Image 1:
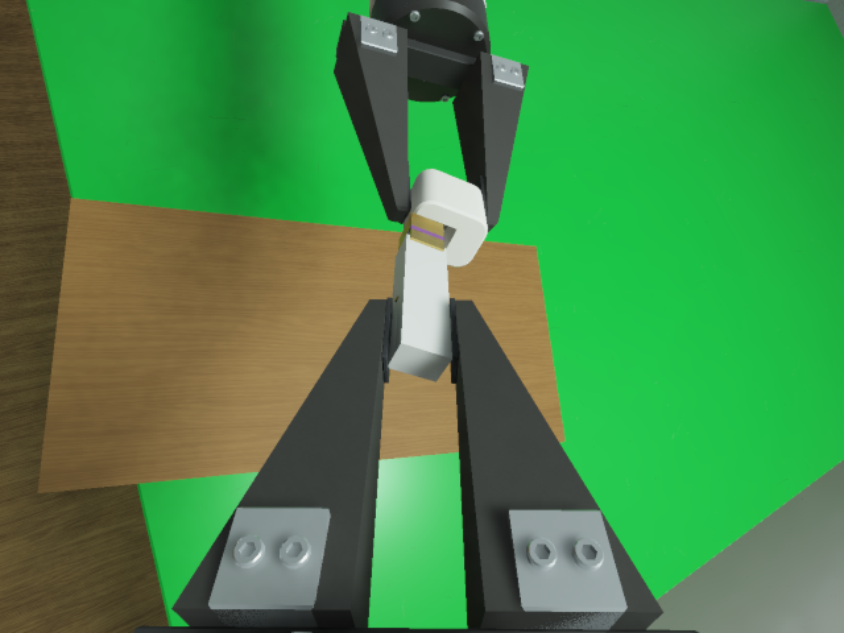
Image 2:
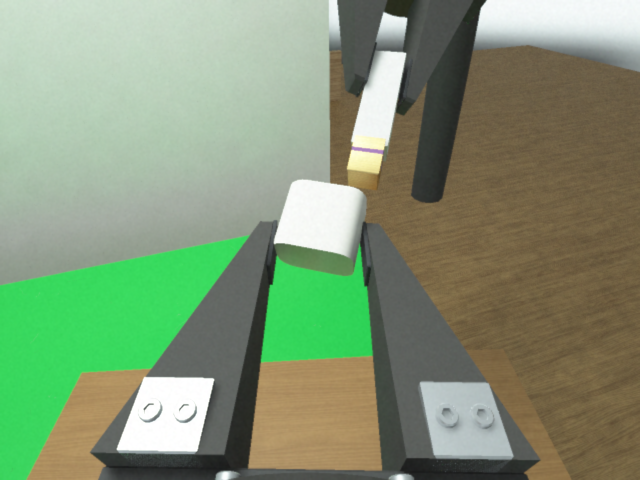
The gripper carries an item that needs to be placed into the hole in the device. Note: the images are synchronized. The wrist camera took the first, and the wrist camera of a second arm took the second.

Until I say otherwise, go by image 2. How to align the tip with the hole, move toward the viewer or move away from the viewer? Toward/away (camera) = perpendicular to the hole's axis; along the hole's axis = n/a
Away
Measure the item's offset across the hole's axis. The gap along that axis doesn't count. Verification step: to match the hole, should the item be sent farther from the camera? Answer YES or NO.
YES
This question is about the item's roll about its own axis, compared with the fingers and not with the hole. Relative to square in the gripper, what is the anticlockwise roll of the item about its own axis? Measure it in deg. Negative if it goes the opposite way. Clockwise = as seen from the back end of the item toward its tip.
-23.2
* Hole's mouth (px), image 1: (435, 236)
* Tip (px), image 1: (420, 230)
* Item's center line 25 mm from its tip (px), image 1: (420, 267)
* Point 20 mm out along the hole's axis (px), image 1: (436, 264)
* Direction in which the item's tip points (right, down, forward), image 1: [0.00, -0.67, 0.74]
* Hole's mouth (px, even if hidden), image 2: (337, 201)
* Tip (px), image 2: (362, 180)
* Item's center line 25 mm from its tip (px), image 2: (372, 134)
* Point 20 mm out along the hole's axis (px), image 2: (347, 164)
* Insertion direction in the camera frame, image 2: [-0.23, 0.90, -0.37]
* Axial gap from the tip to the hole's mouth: 9.1 mm
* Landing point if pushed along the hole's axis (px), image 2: (358, 198)
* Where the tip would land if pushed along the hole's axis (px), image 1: (421, 218)
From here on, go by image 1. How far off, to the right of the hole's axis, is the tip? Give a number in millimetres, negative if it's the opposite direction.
-6.3
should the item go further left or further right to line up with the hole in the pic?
further right
